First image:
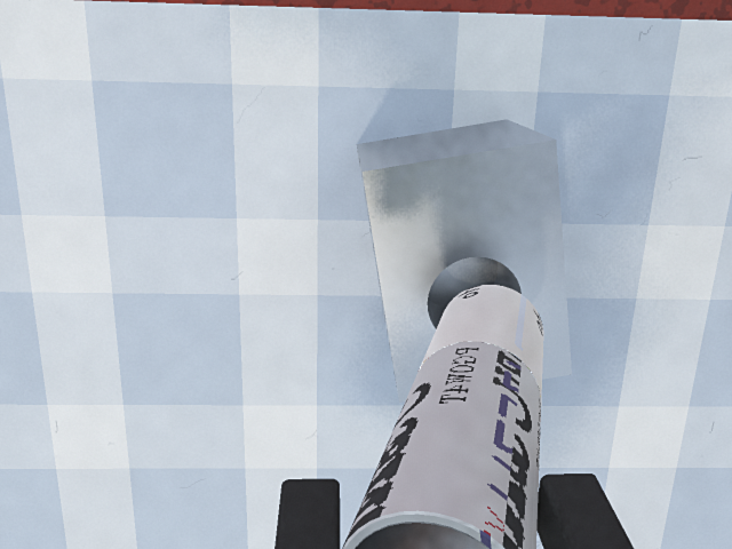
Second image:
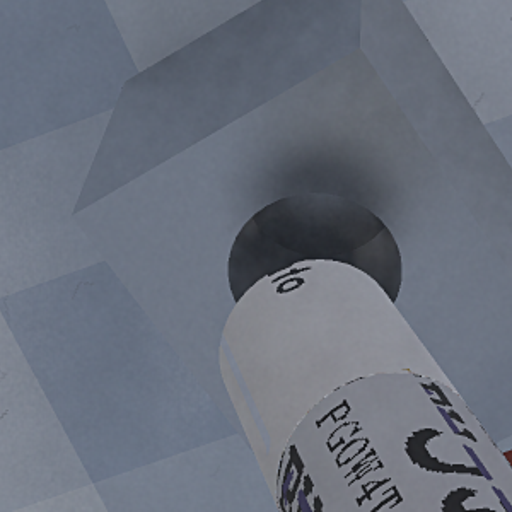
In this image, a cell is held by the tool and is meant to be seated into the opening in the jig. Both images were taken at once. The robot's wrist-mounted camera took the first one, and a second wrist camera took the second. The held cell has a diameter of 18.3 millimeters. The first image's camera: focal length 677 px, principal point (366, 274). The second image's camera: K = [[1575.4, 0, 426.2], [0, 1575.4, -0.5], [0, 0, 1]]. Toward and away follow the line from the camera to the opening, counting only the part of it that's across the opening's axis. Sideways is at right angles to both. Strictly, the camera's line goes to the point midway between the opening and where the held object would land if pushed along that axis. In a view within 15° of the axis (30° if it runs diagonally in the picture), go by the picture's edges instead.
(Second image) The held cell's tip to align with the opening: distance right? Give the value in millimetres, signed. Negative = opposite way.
0.1
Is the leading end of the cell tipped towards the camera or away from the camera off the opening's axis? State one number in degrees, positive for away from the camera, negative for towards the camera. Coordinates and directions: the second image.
8
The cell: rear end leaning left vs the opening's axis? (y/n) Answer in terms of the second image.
no
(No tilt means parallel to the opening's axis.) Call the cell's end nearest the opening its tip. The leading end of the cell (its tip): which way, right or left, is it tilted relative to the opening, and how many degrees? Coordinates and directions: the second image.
Left, 15°
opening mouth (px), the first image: (474, 302)
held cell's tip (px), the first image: (491, 332)
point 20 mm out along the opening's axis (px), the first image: (497, 343)
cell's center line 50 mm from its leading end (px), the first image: (452, 500)
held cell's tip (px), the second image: (308, 344)
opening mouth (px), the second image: (315, 271)
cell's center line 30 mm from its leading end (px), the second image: (395, 495)
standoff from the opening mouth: 14.9 mm
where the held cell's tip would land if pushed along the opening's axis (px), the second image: (314, 271)
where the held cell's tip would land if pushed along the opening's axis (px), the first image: (474, 302)
